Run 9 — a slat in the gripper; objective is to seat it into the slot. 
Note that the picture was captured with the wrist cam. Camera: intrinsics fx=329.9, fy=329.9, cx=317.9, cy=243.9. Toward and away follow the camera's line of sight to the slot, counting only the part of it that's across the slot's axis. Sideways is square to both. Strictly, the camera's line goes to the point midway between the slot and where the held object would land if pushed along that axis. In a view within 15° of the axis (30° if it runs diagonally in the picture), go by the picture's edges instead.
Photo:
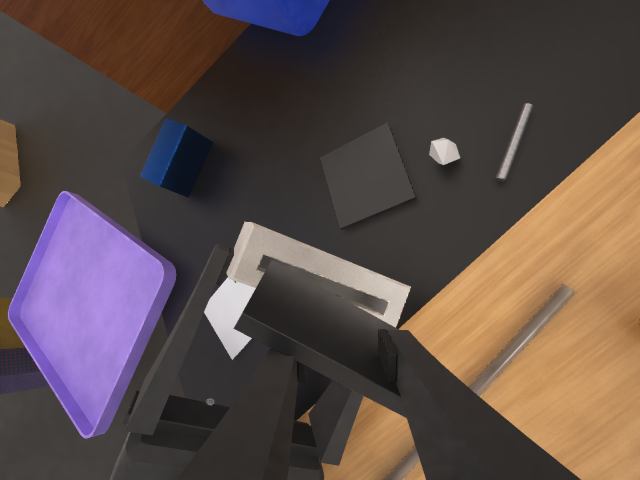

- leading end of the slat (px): [336, 301]
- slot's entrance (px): [328, 287]
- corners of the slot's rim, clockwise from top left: [263, 254], [389, 302], [384, 315], [257, 270]
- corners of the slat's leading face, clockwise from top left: [271, 259], [403, 331], [397, 340], [266, 269]
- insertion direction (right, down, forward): [-0.33, -0.07, 0.94]
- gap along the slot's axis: 12.0 mm
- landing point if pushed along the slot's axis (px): [325, 294]
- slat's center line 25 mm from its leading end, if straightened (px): [366, 319]

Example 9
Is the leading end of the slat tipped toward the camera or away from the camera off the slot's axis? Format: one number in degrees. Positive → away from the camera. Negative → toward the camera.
13

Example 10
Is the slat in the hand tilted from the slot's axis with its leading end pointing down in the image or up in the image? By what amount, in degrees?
14° up

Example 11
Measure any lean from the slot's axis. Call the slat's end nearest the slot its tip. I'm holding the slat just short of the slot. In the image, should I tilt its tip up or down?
Down

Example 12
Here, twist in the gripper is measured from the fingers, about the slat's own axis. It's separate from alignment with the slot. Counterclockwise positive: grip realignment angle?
+30°

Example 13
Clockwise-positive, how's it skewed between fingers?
+30°

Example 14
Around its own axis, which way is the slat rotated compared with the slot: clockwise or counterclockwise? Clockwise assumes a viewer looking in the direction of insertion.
clockwise

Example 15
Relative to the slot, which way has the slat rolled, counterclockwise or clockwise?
clockwise
